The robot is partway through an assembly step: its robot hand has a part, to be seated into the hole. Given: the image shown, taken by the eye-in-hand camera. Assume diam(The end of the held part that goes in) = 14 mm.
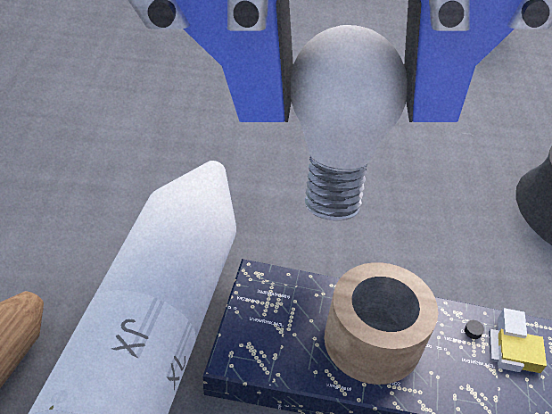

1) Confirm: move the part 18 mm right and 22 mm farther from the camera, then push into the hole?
No. That move goes the wrong way. Swing the part's upper end 4° right and 13° closer to the camera, pivoting on its lower end. Shift the part 18 mm right and 22 mm closer to the camera. Then guide it straight in.
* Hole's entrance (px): [386, 303]
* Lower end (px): [332, 207]
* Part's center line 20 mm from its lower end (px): [342, 131]
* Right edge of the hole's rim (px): [419, 311]
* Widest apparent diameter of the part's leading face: 55 px
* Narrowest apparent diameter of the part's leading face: 27 px
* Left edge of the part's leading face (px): [305, 201]
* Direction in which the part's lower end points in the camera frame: [-0.13, 0.81, 0.57]
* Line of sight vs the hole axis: 40°
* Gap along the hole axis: 3 mm
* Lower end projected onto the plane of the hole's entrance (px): [330, 217]
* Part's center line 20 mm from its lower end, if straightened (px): [344, 141]
